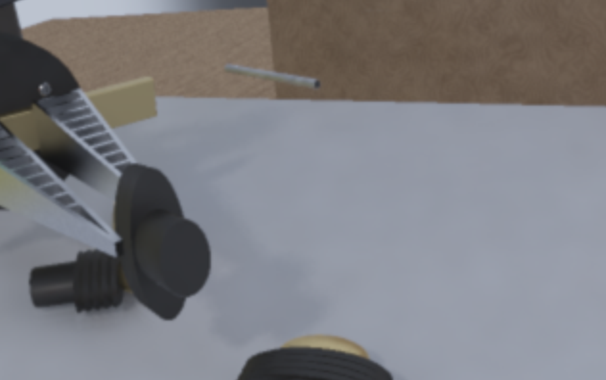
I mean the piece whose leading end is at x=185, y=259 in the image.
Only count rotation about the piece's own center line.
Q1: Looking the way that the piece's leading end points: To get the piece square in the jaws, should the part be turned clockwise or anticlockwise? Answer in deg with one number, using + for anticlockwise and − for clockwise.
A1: -5.1
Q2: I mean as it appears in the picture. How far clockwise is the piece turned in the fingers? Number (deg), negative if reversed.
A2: 5.1
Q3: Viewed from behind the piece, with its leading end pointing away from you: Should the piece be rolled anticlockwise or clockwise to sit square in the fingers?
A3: Clockwise
